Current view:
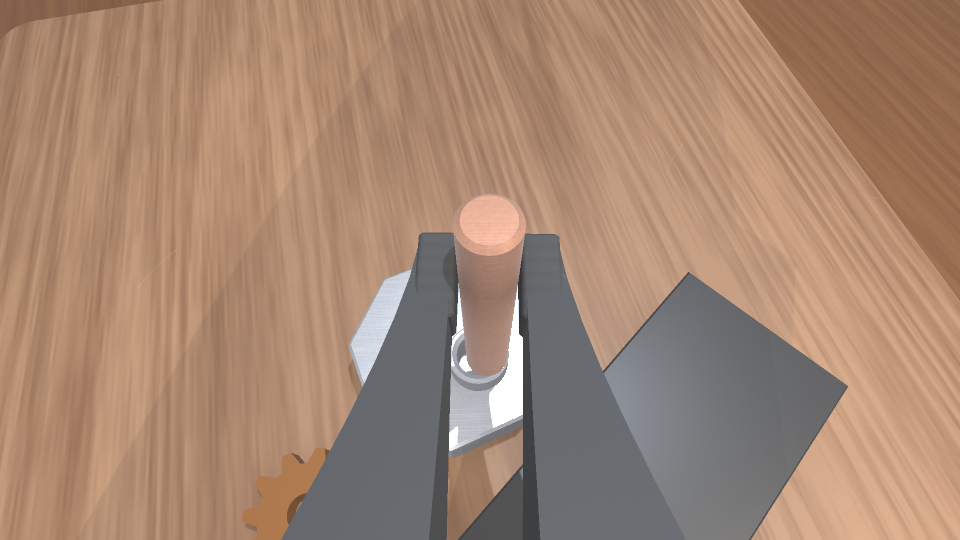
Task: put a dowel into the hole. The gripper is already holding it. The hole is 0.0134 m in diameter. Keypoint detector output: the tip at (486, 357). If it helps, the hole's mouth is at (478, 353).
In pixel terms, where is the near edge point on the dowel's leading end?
(487, 373)
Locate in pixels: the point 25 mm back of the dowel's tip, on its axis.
(487, 326)
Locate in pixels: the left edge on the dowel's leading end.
(470, 357)
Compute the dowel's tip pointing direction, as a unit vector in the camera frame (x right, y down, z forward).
[0.01, 0.44, 0.90]
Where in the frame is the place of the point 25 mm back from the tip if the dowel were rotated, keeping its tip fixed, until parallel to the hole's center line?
(487, 326)
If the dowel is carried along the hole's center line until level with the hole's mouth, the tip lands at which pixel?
(486, 362)
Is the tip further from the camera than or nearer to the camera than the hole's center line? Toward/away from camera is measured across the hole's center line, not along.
Nearer
